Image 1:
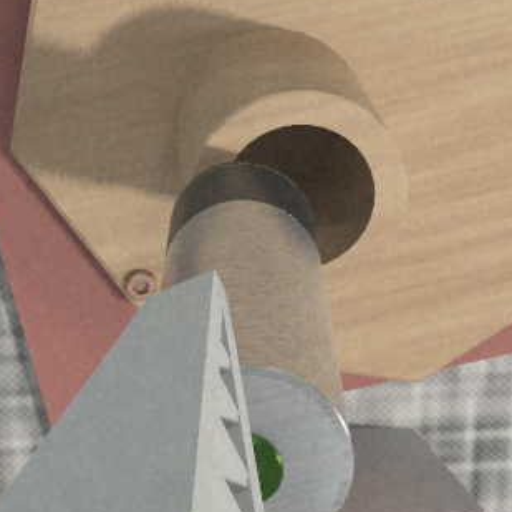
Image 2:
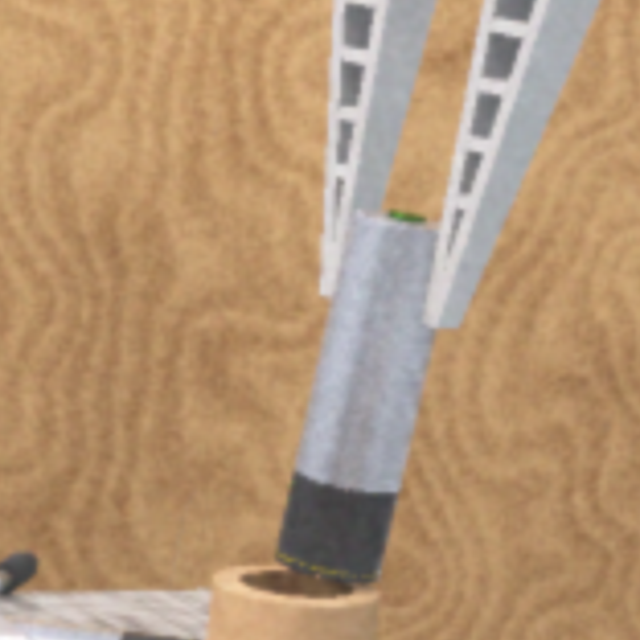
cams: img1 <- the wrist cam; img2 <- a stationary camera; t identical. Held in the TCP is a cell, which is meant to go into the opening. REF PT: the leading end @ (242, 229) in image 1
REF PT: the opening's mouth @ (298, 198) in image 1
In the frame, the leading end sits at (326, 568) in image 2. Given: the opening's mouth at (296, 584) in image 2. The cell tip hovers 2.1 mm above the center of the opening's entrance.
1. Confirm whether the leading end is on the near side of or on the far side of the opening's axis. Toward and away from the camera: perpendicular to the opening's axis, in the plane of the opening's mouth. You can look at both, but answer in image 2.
far side

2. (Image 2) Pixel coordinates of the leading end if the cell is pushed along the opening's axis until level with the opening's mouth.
(324, 579)

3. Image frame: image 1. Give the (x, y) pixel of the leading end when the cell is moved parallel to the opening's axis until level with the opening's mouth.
(240, 224)

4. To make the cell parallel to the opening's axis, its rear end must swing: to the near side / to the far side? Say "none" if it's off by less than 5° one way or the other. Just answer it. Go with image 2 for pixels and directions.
none

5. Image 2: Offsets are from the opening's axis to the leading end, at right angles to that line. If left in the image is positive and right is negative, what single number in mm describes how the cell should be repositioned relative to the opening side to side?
+5.3 mm

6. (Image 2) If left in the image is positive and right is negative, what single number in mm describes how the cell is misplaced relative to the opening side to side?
-5.3 mm

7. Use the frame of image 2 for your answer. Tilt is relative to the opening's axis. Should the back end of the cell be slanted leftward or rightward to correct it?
It should be slanted leftward.

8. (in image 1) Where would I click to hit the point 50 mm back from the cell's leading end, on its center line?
(244, 377)

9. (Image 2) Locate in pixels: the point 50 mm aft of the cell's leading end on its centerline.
(382, 322)

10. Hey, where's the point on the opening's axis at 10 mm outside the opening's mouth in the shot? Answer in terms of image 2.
(302, 534)

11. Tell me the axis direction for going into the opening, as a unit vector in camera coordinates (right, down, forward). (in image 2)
[-0.06, 0.96, 0.27]

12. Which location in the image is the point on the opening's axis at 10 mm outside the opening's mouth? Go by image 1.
(307, 224)
